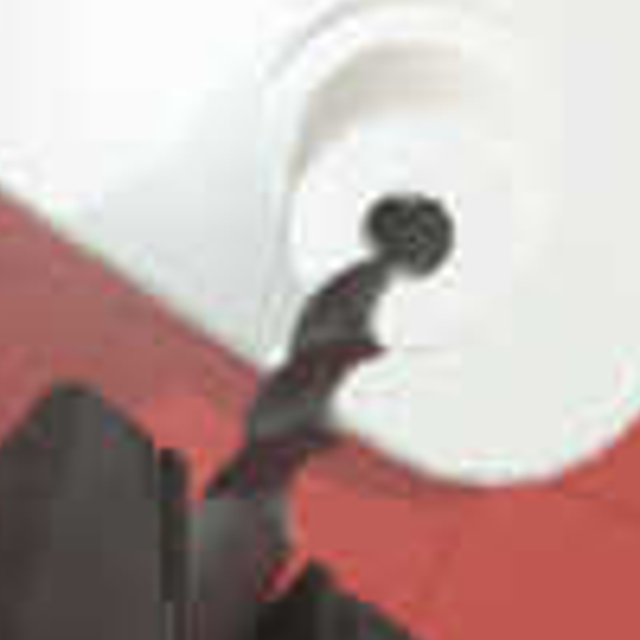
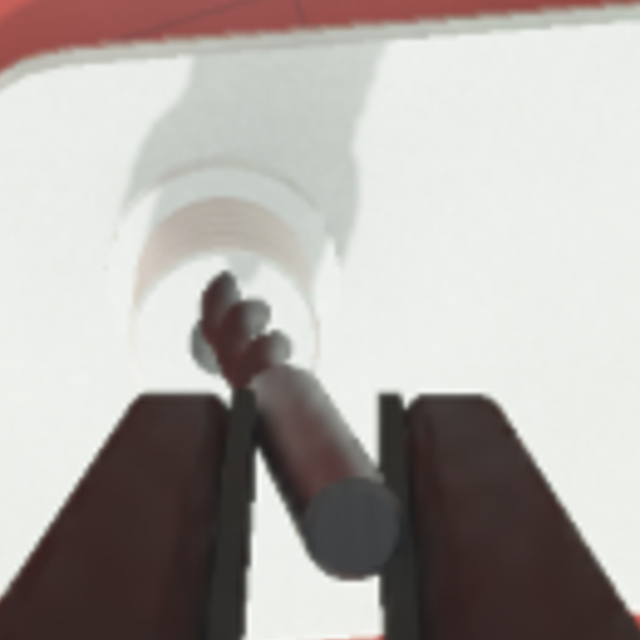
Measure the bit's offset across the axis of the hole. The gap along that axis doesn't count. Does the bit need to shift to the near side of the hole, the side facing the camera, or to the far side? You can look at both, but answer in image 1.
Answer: near
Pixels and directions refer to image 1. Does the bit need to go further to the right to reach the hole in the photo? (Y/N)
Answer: Y
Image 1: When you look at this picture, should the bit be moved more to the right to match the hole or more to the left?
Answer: right
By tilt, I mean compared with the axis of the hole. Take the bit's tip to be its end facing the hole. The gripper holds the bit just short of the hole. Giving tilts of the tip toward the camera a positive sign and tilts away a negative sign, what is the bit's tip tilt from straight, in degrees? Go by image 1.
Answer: +2°
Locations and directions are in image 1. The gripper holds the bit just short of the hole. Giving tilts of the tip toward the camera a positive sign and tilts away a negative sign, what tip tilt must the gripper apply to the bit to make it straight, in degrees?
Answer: -2°
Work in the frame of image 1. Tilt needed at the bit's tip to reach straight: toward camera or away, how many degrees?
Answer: Away, 2°
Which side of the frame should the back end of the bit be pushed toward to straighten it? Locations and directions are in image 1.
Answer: Right
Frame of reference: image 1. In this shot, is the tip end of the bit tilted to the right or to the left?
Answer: It's tilted to the right.
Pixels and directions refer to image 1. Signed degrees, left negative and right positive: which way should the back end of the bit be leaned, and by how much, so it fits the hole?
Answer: +8°
